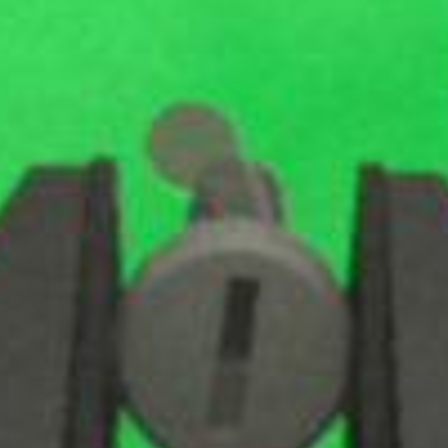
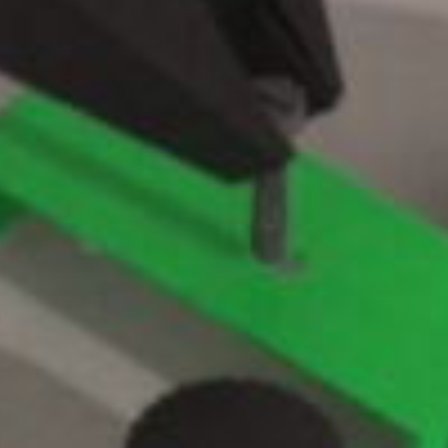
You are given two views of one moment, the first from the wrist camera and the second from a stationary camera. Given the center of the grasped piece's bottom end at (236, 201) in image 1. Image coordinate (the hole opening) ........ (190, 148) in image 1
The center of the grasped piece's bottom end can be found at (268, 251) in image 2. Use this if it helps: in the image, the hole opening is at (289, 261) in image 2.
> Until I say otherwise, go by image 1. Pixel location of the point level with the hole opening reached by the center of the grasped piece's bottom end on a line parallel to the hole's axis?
(242, 190)
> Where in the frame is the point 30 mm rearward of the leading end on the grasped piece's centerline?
(233, 319)
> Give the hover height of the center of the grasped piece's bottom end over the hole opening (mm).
3.7 mm
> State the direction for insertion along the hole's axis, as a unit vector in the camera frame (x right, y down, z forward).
[0.11, -0.09, 0.99]
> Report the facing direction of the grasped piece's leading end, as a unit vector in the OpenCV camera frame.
[0.01, -0.10, 1.00]
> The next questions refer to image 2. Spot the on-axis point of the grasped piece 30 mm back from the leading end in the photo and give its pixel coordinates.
(270, 132)
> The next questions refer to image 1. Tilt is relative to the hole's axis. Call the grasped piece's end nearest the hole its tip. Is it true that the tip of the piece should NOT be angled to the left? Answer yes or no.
yes
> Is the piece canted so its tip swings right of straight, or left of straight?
Left
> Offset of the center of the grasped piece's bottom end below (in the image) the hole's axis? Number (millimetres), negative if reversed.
2.7
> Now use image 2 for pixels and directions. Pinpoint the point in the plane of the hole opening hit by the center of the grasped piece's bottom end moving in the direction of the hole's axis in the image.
(266, 267)
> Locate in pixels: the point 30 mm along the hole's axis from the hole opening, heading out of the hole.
(302, 132)
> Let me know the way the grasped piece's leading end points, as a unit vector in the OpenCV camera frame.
[0.02, 0.53, 0.85]
